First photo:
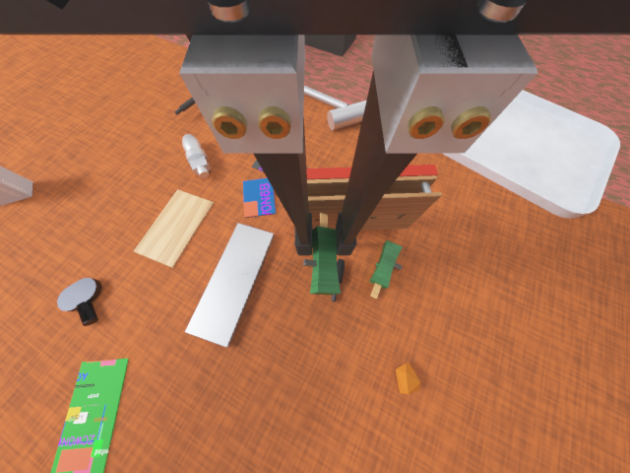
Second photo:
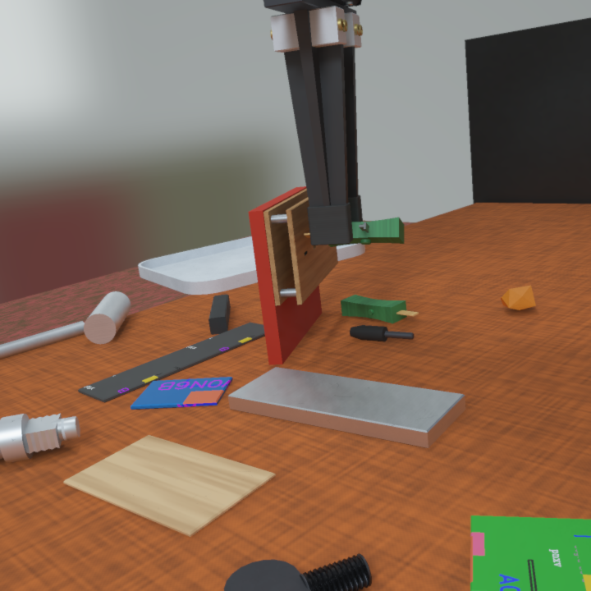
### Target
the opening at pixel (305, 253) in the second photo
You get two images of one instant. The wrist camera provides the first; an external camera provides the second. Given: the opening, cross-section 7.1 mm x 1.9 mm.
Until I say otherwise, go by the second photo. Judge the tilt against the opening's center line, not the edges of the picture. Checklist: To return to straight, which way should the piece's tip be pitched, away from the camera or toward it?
The tip should be pitched 2° toward the camera.
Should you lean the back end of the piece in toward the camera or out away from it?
away
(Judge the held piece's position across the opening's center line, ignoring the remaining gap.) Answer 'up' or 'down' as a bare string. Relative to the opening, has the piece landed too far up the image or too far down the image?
up
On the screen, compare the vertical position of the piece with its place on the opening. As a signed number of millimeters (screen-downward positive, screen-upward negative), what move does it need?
+10.1 mm
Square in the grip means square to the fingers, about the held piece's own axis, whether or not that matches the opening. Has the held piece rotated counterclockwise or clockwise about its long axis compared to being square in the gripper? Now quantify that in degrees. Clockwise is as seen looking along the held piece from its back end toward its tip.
Hard to tell from this view: somewhere between 48° clockwise and 18° clockwise. I'd look again from closer, or from another side.
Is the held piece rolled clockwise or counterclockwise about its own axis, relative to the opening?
clockwise
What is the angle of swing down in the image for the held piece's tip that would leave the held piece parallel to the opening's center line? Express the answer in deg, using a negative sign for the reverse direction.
1
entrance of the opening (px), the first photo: [319, 219]
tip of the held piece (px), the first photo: [323, 213]
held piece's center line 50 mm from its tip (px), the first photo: [324, 284]
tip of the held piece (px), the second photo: [305, 235]
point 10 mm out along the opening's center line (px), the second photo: [322, 252]
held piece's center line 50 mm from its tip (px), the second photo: [391, 231]
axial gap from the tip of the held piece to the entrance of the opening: 0.3 mm
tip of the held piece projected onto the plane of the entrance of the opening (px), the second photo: [305, 235]
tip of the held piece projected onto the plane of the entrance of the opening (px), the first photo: [323, 213]
